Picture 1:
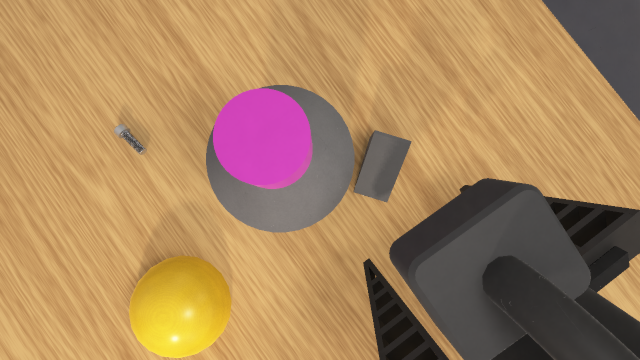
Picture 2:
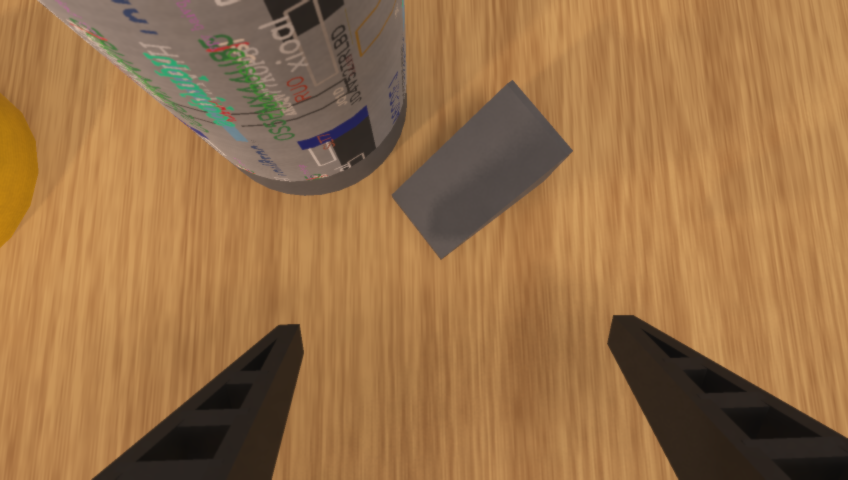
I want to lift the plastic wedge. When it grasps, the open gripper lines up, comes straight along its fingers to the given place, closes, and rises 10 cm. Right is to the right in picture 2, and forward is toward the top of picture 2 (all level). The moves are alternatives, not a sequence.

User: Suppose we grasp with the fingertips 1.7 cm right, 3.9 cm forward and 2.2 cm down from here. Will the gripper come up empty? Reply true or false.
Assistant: true

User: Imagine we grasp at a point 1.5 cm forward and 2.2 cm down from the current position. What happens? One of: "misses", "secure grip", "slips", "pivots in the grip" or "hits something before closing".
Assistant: misses

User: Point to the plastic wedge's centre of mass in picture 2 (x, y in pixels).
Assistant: (486, 169)

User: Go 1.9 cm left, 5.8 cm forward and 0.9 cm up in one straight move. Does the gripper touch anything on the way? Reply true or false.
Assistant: true
